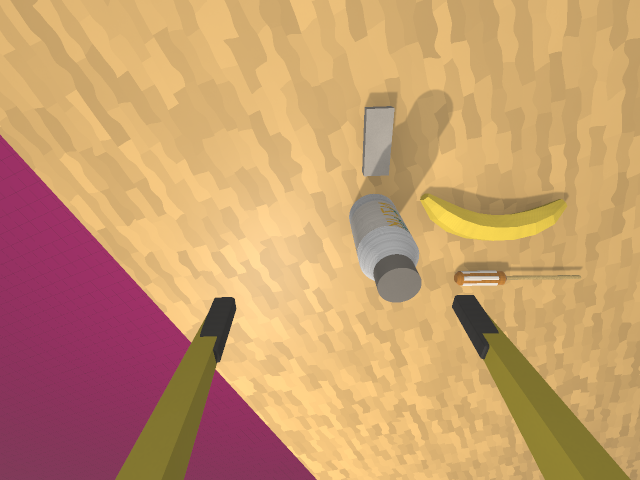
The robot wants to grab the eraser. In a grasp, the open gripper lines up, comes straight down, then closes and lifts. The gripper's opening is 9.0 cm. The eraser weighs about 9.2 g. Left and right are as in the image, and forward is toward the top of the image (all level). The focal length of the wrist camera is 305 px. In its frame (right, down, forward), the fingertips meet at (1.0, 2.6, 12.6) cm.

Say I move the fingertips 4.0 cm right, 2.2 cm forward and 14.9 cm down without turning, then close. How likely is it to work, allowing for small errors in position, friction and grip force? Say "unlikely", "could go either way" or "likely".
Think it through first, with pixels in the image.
Open fingertips: (322, 153) and (434, 153)
Their height above the table: 0.7 cm
Way in: clear.
The fingers overlap it by 0.4 cm from their tips.
Width at the pads: 2.0 cm
Once gripped, the pads press on it head-on.
Weight: about 9.2 g
Center of mass: (377, 142), 0.8 cm horizontally from the middle of where it's gripped
The pads can hold that.
Answer: likely
